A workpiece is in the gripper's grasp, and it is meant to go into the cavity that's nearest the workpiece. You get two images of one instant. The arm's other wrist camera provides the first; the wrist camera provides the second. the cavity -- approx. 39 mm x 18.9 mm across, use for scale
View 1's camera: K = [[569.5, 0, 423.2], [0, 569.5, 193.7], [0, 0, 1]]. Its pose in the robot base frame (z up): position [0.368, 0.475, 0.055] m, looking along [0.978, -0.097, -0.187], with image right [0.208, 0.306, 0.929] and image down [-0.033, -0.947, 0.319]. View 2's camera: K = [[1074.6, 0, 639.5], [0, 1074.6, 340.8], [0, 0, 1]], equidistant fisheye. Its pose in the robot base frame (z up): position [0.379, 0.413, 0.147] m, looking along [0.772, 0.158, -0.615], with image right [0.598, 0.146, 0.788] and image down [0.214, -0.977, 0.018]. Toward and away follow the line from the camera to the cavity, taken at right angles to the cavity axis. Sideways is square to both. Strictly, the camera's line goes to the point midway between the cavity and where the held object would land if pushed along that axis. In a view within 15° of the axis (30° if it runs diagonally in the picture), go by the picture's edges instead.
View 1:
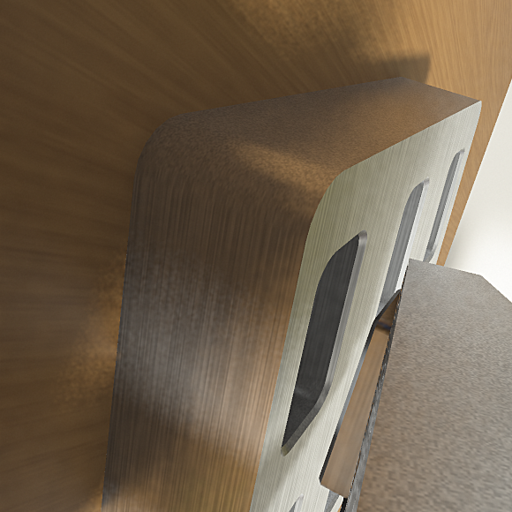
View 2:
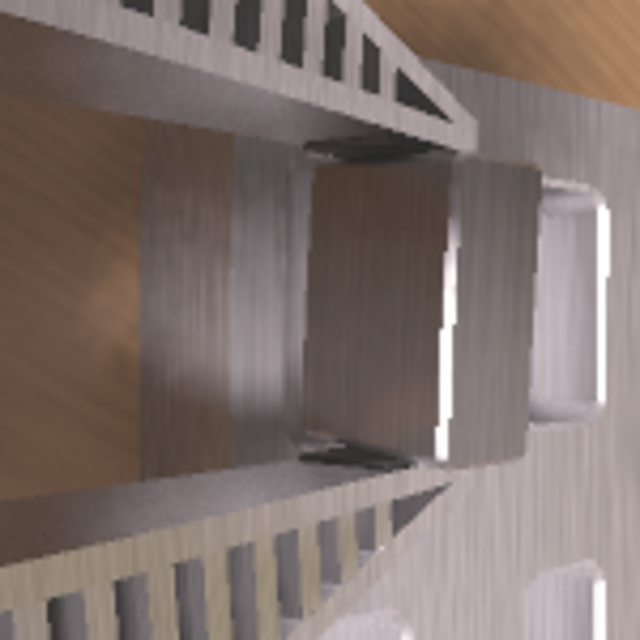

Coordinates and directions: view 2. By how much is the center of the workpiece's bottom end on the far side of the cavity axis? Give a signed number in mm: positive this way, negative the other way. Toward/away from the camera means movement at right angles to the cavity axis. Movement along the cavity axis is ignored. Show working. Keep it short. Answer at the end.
View 2: leading end at (346, 298), cavity at (348, 300)
View 1: leading end at (358, 384), cavity at (325, 342)
Let g be the gap along the axis, d the offset away from view 2's camera, and s the offset downward in view 2
s ≈ -0.3 mm
In view 2 it looks -0.2 mm out along the axis: 0.59 g + 0.8 d = -0.2
In view 1 it looks 7.7 mm out along the axis: 0.97 g + 0.2 d + 0.15 s = 7.7
Solving: g = 9.5 mm, d = -7.2 mm
Answer: -7.2
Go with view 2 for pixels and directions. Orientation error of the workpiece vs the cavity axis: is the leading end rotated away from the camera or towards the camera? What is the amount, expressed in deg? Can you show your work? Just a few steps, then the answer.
Leading end at (346, 298)
20 mm back along its center line: (453, 308)
If it were straight, that would be at (452, 296)
The difference has a component of 0.2 px away from the camera
At about 6.64 px/mm, that's 0.2 / 6.64 = 0.0 mm
Its tail end leans asin(0.0 / 20) = 0° that way
Answer: 0 deg
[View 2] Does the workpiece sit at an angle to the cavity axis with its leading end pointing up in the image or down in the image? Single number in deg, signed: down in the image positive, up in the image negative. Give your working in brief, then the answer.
Leading end at (346, 298)
20 mm back along its center line: (453, 308)
If it were straight, that would be at (452, 296)
The difference has a component of 12.0 px down in the image
At about 8.98 px/mm, that's 12.0 / 8.98 = 1.3 mm
Its tail end leans asin(1.3 / 20) = 4° that way, so its leading end points up in the image
Answer: -4
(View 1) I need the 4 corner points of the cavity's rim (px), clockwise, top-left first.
(324, 266), (368, 229), (326, 398), (280, 460)
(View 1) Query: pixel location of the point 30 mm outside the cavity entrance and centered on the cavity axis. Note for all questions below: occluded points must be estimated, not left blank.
(482, 406)
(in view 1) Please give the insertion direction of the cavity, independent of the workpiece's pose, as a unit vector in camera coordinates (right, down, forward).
[-0.93, -0.32, 0.19]
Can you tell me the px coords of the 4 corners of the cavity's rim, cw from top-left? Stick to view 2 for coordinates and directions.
(294, 151), (404, 165), (401, 438), (291, 448)
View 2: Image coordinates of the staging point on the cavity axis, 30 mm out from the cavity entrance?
(502, 298)
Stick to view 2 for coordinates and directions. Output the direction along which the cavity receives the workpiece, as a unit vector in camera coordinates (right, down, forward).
[-0.79, -0.02, 0.62]
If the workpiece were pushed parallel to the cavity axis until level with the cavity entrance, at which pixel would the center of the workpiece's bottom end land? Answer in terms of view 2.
(304, 299)
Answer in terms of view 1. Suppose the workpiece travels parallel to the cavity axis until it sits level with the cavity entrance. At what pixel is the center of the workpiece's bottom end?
(307, 362)
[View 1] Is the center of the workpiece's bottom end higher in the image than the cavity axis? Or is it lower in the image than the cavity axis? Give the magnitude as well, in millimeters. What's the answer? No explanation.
4.3 mm lower
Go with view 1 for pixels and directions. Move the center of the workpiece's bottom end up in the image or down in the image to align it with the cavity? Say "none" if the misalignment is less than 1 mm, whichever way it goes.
Up
